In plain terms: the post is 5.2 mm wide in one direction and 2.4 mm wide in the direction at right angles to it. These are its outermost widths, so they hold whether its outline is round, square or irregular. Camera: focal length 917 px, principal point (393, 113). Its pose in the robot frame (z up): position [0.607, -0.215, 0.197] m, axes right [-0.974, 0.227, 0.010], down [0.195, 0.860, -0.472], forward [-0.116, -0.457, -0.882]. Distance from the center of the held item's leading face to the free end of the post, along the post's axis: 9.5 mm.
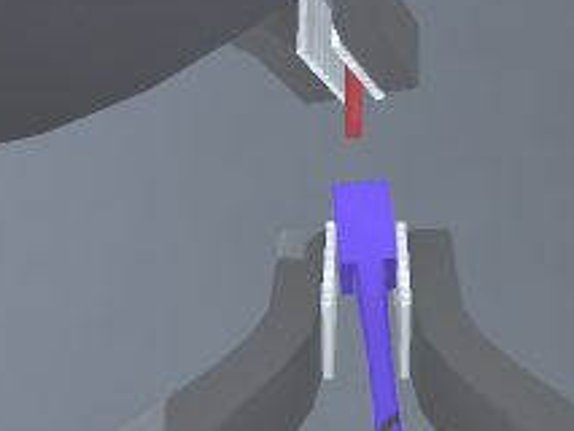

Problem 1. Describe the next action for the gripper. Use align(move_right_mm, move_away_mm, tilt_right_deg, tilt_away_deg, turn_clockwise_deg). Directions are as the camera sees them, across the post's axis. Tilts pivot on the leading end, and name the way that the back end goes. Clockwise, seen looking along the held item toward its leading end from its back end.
align(-0.9, -1.9, -6, 3, 2)

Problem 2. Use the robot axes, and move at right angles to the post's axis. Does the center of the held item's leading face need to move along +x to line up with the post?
yes

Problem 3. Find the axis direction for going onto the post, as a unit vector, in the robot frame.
[-0.21, -0.98, -0.04]

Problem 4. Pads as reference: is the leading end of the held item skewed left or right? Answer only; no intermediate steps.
left

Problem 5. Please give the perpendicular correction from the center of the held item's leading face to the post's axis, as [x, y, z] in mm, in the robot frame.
[0.8, -0.3, 1.9]
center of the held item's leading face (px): (359, 199)
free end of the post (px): (353, 129)
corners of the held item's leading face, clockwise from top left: (331, 183), (387, 177), (386, 213), (333, 219)
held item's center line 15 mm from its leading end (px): (372, 305)
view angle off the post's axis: 61 deg
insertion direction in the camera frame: [-0.01, -0.86, 0.51]
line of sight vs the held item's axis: 62 deg
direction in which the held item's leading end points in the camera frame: [-0.13, -0.83, 0.54]
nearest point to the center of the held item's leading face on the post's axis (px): (352, 193)
